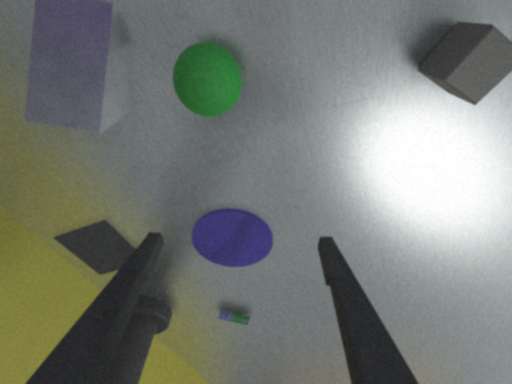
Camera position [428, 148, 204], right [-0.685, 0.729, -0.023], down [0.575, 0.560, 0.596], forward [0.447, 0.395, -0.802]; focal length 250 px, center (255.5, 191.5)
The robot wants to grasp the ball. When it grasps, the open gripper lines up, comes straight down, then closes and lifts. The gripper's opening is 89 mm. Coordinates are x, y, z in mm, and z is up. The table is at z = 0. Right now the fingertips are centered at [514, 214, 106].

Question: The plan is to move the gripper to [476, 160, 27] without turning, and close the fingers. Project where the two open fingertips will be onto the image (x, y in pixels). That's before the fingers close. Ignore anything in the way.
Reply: [161, 84] and [292, 87]

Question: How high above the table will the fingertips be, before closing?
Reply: 27 mm

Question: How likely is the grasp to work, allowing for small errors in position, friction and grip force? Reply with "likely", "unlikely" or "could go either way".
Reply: likely

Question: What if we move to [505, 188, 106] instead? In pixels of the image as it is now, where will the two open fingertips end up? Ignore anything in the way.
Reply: [128, 205] and [300, 209]

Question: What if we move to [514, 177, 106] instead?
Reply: [101, 203] and [273, 207]
